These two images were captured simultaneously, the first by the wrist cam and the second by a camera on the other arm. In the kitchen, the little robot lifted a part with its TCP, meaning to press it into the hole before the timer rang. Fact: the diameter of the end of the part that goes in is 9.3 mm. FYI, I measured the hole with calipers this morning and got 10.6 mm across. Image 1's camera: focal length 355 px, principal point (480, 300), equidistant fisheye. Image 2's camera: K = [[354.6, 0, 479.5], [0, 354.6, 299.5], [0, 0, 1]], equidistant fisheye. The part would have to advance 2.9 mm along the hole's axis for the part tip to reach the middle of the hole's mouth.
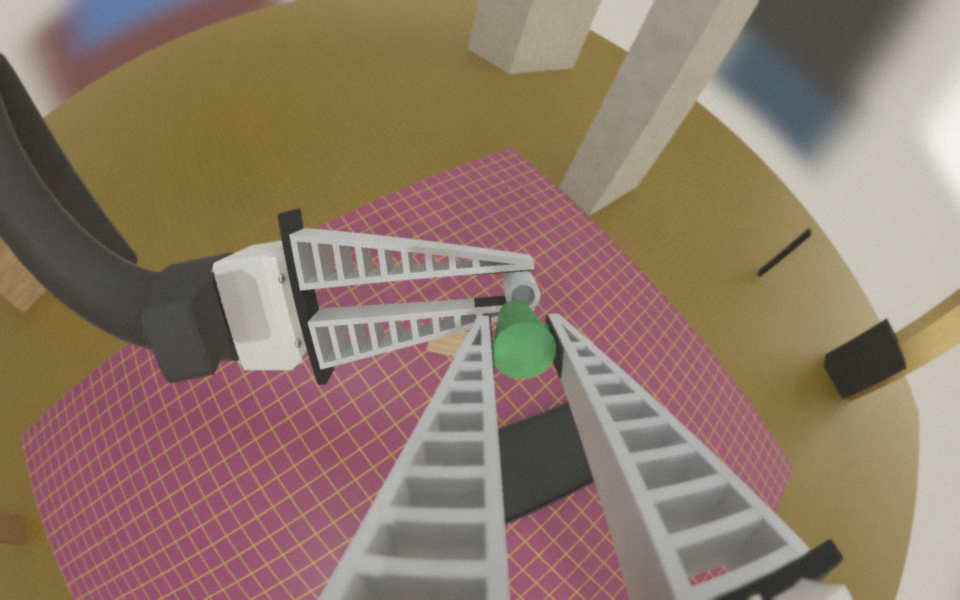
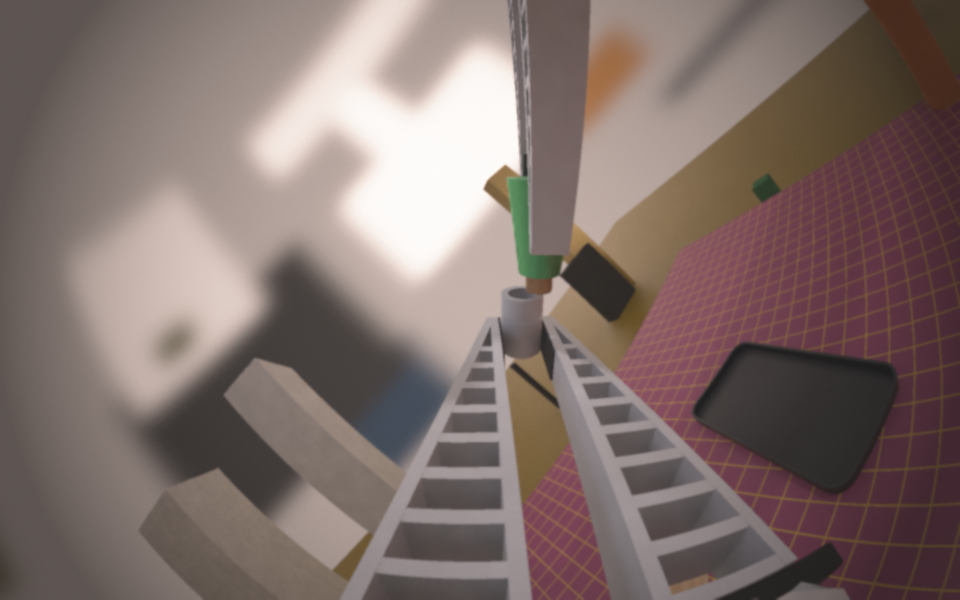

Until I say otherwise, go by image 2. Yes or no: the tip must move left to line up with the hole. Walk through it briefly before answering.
Tip at (538, 290), hole at (522, 293)
Gap along the axis ≈ 2.9 mm
Pushed straight in, it lands at (538, 297)
Its miss has a component of 16.0 px right
Scale that way ≈ 2.81 px/mm
Offset = 16.0 / 2.81 = 5.7 mm
Answer: Yes
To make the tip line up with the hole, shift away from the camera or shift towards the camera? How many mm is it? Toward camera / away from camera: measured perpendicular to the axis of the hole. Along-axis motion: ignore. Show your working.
Image 2: tip at (538, 290), hole at (522, 293)
Image 1: tip at (513, 309), hole at (523, 296)
Let g be the gap along the axis, d the offset away from image 2's camera, and s the offset to the right in image 2
s ≈ 5.7 mm
In image 2 it looks 1.3 mm out along the axis: 0.93 g + 0.37 d - 0.01 s = 1.3
In image 1 it looks -5.9 mm across the axis (right is positive): 0.9 d - 0.43 s = -5.9
Solving: g = 3.0 mm, d = -3.8 mm
Answer: 3.8 mm away
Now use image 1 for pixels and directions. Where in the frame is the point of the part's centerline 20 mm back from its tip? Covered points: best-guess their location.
(518, 329)
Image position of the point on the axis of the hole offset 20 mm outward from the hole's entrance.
(529, 313)
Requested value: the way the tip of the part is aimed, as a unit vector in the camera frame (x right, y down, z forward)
[-0.01, -0.35, 0.94]
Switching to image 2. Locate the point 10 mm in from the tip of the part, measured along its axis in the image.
(539, 262)
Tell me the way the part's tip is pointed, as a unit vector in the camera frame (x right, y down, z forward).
[0.02, 0.92, 0.39]
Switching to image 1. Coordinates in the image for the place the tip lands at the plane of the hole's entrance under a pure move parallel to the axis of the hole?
(513, 307)
